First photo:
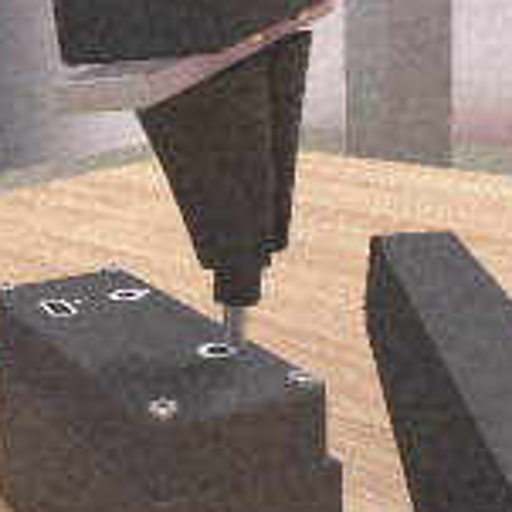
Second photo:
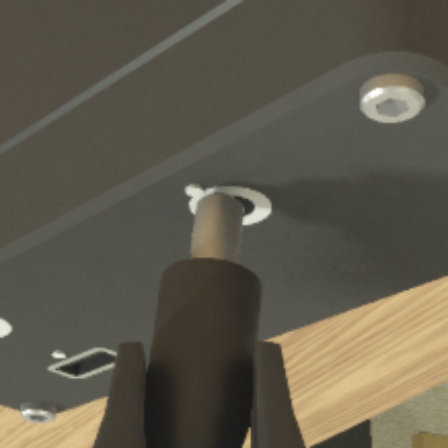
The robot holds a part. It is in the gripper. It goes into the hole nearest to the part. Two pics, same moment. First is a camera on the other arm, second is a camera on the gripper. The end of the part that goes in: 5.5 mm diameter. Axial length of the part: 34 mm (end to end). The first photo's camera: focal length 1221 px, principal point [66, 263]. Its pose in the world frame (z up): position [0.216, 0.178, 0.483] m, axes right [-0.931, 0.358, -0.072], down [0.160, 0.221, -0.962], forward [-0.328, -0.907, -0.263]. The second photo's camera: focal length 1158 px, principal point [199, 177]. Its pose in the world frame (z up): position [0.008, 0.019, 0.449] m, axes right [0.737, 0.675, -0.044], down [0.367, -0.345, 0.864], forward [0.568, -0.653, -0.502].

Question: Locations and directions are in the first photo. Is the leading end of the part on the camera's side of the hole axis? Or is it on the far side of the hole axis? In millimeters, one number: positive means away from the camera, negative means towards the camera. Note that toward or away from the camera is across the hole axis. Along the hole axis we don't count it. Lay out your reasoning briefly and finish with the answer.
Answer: The first photo: tip at [233, 344], hole at [218, 349]
The second photo: tip at [220, 201], hole at [230, 206]
Let g be the gap along the axis, d the offset away from the first photo's camera, and s the offset to the right in the first photo
s ≈ 3.6 mm
In the first photo it looks 1.2 mm out along the axis: 0.94 g + 0.34 d = 1.2
In the second photo it looks -1.1 mm across the axis (right is positive): -0.94 d - 0.34 s = -1.1
Solving: g = 1.3 mm, d = -0.1 mm
Answer: -0.1

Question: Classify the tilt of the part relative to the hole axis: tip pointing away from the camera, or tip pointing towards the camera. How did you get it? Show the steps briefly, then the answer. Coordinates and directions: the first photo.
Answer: If it were straight, the part would be seen about 71° from end-on
It's seen about 72° from end-on
Its rear end leans 72 - 71 = 1° away from the camera, so its tip points towards the camera
Answer: towards

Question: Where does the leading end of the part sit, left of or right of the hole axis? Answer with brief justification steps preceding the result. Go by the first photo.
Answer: Tip at [233, 344], hole at [218, 349]
Gap along the axis ≈ 1.3 mm
Pushed straight in, it lands at [233, 349]
Its miss has a component of 15.2 px right
Scale that way ≈ 4.22 px/mm
Offset = 15.2 / 4.22 = 3.6 mm
Answer: right

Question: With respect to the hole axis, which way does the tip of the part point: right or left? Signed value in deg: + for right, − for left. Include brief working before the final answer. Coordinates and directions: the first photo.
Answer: Tip at [233, 344]
10 mm back along its center line: [235, 304]
If it were straight, that would be at [231, 304]
The difference has a component of 4.5 px right
At about 4.28 px/mm, that's 4.5 / 4.28 = 1.1 mm
Its rear end leans asin(1.1 / 10) = 6° that way, so its tip points left
Answer: -6
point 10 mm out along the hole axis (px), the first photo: [216, 310]
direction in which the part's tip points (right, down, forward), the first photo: [-0.03, 0.97, 0.25]
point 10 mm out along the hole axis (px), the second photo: [227, 283]
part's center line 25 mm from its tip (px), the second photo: [198, 402]
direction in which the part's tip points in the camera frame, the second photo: [0.10, -0.81, 0.57]
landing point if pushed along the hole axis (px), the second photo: [221, 192]

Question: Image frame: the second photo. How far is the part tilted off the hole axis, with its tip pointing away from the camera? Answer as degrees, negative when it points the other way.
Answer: 5

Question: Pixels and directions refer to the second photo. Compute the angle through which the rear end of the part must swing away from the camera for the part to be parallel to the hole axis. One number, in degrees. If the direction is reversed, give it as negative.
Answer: 5
